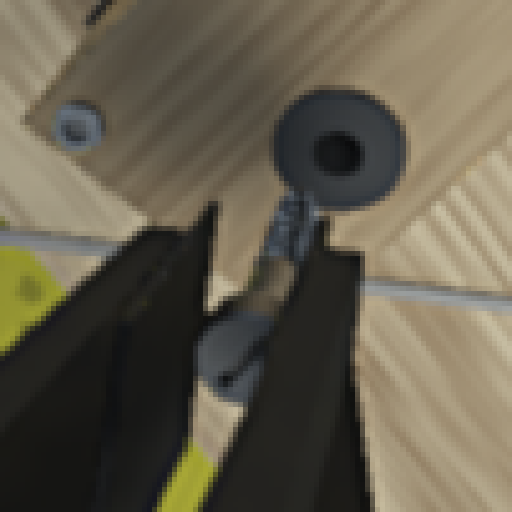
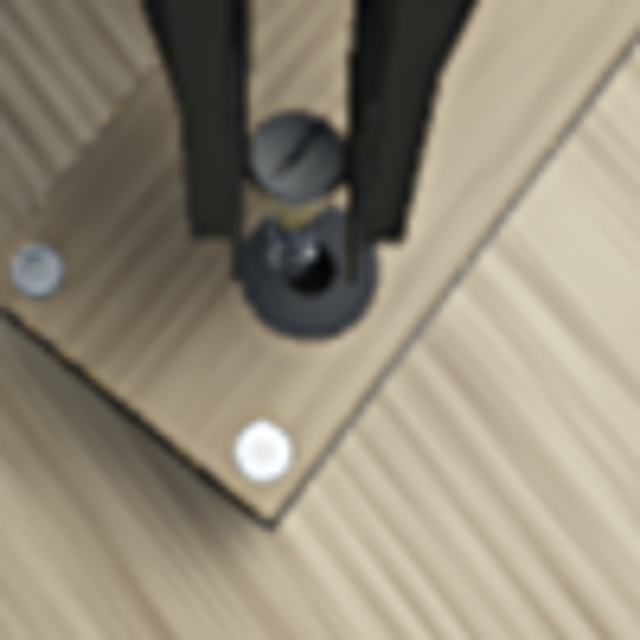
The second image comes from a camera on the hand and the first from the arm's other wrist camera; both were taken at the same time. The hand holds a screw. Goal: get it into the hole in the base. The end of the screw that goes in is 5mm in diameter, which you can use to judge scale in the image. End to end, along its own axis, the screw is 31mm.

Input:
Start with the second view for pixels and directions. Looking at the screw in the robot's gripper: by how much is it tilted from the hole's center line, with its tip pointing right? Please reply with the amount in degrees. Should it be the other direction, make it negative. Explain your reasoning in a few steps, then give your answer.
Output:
Tip at [289, 251]
30 mm back along its center line: [297, 157]
If it were straight, that would be at [295, 201]
The difference has a component of 2.6 px right
At about 10.77 px/mm, that's 2.6 / 10.77 = 0.2 mm
Its back end leans asin(0.2 / 30) = 0° that way
Final answer: 0

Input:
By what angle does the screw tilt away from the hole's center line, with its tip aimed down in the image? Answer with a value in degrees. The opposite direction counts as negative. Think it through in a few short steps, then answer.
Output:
Tip at [289, 251]
30 mm back along its center line: [297, 157]
If it were straight, that would be at [295, 201]
The difference has a component of 44.4 px up in the image
At about 10.56 px/mm, that's 44.4 / 10.56 = 4.2 mm
Its back end leans asin(4.2 / 30) = 8° that way, so its tip points down in the image
Final answer: 8

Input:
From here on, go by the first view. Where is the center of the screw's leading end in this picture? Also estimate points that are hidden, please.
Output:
[299, 208]

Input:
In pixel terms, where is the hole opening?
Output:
[338, 153]

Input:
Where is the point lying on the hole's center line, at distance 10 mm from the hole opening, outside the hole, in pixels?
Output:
[325, 200]

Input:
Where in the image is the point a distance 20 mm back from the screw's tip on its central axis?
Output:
[266, 299]

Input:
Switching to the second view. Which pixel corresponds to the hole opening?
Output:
[310, 269]

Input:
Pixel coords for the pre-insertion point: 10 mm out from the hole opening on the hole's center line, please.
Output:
[313, 256]

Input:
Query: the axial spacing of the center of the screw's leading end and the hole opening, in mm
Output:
12.3

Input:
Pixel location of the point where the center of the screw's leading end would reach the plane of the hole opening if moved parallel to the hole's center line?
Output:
[287, 268]

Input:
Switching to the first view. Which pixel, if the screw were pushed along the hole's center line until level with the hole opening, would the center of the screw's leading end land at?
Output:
[317, 150]
